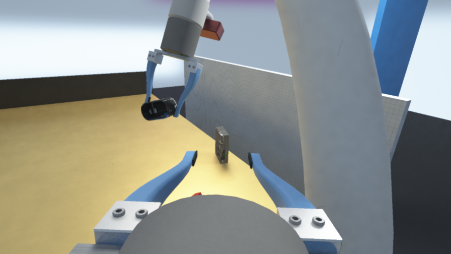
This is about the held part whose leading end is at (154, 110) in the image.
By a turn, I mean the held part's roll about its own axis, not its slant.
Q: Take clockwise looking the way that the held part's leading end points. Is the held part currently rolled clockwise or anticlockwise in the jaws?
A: clockwise
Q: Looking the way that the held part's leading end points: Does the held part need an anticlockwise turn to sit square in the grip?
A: yes
